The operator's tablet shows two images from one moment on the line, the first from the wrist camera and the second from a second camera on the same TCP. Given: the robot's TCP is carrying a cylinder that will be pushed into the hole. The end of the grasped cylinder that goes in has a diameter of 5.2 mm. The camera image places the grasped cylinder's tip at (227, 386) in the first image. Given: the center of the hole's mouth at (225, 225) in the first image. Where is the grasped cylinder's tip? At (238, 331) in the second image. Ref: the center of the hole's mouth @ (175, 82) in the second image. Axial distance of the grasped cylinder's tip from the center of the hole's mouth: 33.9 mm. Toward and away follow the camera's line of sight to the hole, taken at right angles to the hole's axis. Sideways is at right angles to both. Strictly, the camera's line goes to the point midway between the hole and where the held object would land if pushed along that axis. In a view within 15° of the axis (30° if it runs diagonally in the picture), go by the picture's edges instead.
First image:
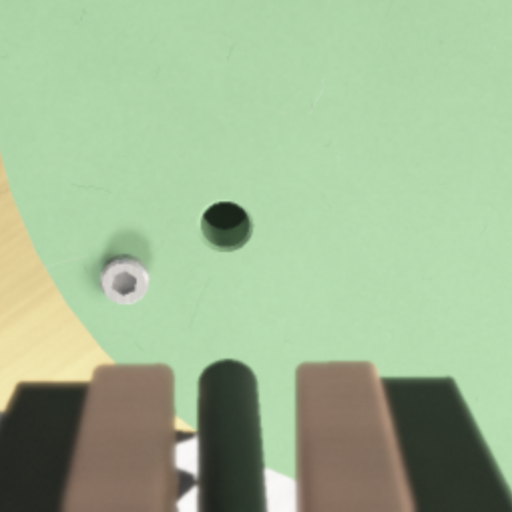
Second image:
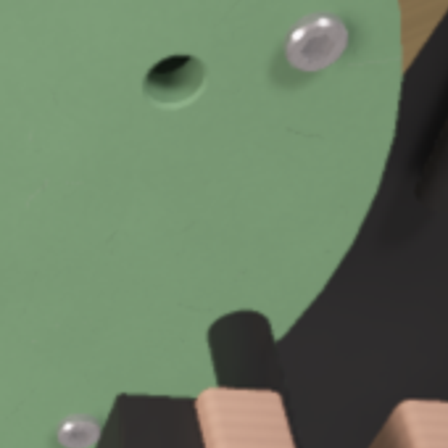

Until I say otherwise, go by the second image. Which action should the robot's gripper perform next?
It's lined up and straight, so slide it straight in.
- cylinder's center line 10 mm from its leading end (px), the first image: (230, 456)
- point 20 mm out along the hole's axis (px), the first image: (226, 309)
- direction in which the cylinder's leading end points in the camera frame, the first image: [-0.01, -0.23, 0.97]
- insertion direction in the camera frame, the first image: [0.00, -0.24, 0.97]
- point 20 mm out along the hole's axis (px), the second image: (210, 218)
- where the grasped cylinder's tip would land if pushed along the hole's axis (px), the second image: (175, 82)
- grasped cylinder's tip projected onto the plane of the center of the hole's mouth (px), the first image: (225, 225)
